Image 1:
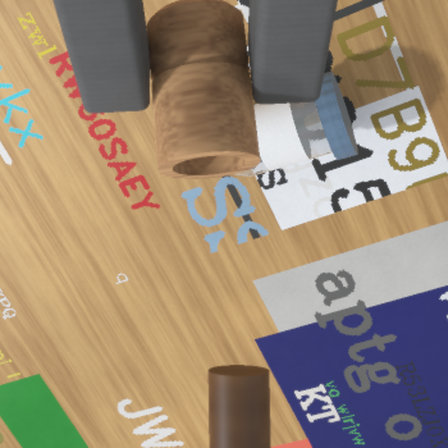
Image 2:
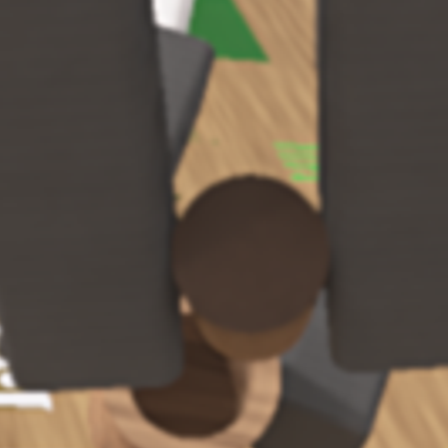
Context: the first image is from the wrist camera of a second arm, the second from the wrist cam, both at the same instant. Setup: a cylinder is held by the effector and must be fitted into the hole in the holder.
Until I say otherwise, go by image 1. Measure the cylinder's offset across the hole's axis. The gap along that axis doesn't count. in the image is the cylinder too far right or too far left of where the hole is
too far right
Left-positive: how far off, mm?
-1 mm
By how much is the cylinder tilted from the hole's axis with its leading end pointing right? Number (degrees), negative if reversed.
5
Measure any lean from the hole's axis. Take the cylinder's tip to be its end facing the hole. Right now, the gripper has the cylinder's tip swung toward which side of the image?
Right
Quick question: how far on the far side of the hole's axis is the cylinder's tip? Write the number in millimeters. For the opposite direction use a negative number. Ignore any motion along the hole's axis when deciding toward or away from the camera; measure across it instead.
-1
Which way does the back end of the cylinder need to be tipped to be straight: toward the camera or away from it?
The back end needs to be tipped toward the camera.
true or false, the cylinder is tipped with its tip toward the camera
true
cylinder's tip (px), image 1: [238, 370]
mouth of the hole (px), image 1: [209, 166]
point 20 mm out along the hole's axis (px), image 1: [222, 305]
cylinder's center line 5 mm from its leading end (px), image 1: [239, 408]
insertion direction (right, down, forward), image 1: [-0.08, -0.95, 0.29]
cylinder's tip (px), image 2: [253, 303]
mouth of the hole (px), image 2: [191, 375]
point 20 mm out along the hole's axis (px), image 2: [219, 329]
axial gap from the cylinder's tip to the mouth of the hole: 29 mm
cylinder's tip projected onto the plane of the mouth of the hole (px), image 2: [207, 374]
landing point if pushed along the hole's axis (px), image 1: [217, 164]
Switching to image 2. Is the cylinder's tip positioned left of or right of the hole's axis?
right
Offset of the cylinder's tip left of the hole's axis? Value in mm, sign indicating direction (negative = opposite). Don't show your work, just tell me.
-1
